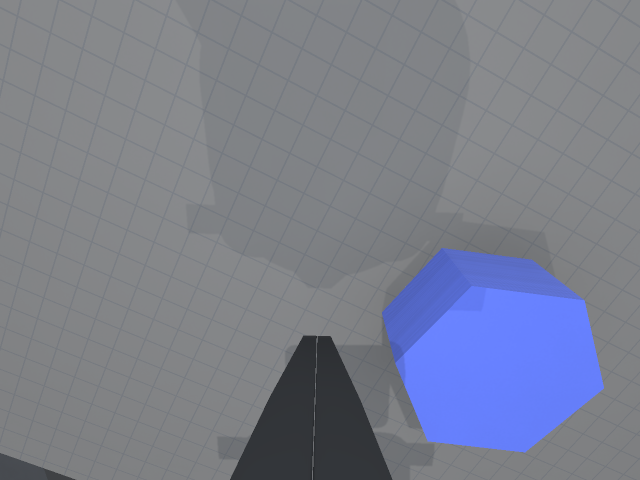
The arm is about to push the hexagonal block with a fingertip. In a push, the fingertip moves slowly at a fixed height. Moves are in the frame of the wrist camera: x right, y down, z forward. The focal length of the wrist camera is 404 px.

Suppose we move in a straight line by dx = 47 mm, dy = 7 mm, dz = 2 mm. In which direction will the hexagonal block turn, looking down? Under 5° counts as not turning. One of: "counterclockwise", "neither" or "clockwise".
neither
